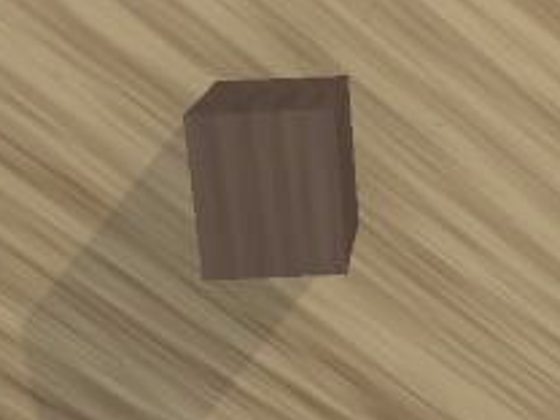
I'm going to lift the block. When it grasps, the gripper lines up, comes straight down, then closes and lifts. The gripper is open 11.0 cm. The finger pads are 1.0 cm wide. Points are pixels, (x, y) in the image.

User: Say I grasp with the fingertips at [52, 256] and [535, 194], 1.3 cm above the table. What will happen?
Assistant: It's held firmly, and lifts cleanly.
